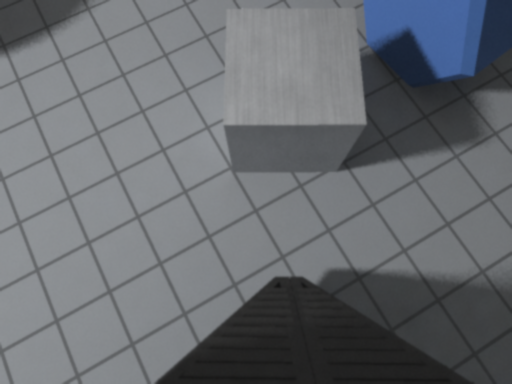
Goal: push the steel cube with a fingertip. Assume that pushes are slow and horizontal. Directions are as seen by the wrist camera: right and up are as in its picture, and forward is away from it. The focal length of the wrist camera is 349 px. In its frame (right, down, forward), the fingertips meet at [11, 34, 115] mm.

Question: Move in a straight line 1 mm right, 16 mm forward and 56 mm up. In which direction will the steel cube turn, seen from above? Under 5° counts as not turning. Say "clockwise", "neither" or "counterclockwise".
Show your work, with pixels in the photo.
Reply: The push goes from [288, 295] to [286, 133].
In the photo, it goes mostly up.
The center of mass is at [287, 99]. Projected to the push's height, it's at [285, 113].
The push's line passes through the center of mass.
Pushing up, through the center of mass, slides it with almost no turn.
Answer: neither
